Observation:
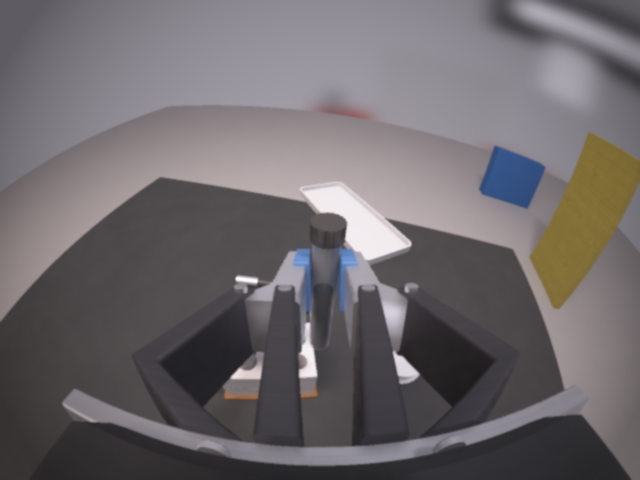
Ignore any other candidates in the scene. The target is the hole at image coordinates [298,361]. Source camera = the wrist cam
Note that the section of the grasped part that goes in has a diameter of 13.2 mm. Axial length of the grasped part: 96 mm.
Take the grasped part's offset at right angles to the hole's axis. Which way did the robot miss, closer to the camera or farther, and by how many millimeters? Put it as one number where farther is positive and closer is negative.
-2.5 mm
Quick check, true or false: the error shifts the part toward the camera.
True
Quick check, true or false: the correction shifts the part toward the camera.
False
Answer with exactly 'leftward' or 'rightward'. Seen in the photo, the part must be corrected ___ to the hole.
leftward
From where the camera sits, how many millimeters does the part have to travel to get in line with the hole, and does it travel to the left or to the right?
13.3 mm, to the left
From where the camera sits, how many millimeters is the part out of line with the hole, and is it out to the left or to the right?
13.3 mm, to the right
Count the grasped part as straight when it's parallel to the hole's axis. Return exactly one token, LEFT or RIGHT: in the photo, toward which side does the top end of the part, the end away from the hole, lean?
LEFT
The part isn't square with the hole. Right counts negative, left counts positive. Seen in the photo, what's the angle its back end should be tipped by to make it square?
-2°
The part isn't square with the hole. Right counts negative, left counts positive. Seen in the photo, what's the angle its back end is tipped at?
2°
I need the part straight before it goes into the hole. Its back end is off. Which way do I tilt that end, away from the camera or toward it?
Toward the camera.
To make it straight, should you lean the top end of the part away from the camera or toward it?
toward
